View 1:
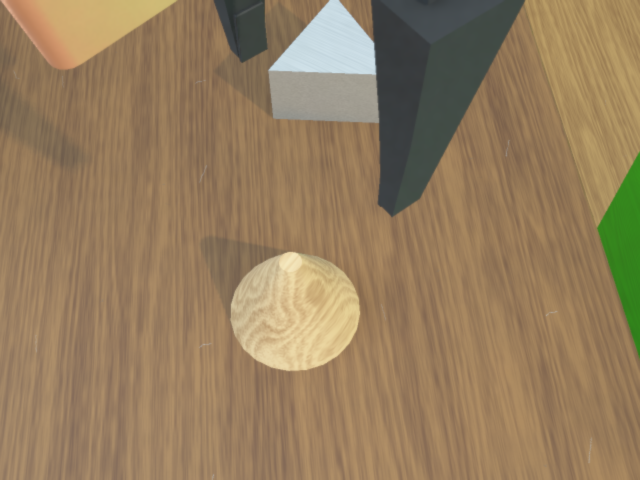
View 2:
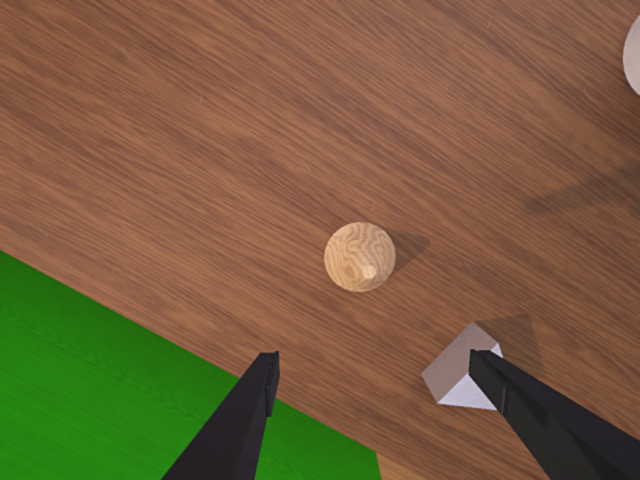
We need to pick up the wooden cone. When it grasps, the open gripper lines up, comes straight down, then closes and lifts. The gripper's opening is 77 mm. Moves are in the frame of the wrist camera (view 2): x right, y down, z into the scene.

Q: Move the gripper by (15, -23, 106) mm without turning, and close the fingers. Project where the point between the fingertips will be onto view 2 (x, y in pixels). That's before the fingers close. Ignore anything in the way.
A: (368, 274)

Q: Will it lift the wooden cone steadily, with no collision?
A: No

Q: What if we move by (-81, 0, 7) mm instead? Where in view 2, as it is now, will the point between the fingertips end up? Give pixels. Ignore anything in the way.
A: (182, 355)

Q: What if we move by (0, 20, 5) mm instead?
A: (371, 405)

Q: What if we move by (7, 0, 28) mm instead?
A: (377, 339)

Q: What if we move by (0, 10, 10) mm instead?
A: (370, 375)
